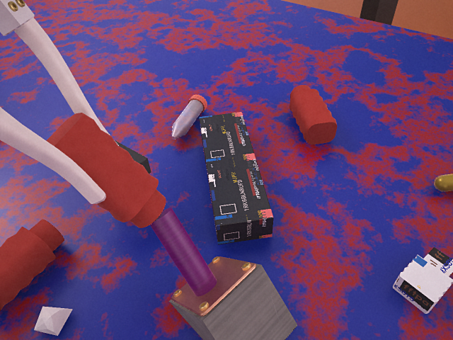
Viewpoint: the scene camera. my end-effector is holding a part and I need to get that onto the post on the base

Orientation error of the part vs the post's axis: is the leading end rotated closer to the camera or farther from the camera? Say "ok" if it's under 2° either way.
farther
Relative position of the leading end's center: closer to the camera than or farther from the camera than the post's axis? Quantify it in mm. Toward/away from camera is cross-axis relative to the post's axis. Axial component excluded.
Unclear from this view: somewhere between 15.0 mm closer and 0.0 mm. A closer look or another angle would help.
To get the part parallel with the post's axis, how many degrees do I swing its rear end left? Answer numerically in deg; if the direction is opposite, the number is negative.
-14.5
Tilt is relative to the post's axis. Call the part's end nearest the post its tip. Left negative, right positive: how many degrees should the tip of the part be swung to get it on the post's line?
-14.5°
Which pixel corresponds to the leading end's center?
(151, 211)
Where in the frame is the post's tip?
(160, 215)
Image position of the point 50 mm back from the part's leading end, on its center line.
(89, 158)
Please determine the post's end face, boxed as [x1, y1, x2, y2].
[148, 207, 171, 223]
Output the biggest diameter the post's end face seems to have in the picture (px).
27 px
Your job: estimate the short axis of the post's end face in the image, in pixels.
5 px
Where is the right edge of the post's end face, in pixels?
(171, 207)
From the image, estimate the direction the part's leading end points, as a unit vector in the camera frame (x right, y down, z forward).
[0.58, 0.65, 0.50]
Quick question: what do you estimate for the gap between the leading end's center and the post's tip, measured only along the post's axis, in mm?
6.3 mm
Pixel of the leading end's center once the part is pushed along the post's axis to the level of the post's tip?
(156, 220)
